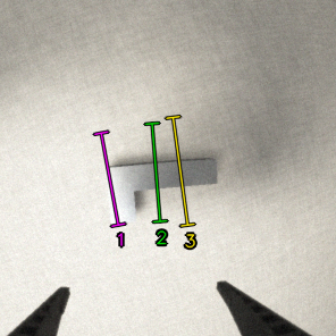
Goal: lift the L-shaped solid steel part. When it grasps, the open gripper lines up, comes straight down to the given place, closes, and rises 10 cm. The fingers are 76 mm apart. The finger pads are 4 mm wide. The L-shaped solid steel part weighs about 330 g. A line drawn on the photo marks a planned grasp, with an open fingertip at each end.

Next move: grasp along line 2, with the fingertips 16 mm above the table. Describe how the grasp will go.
It's held firmly, and lifts cleanly.
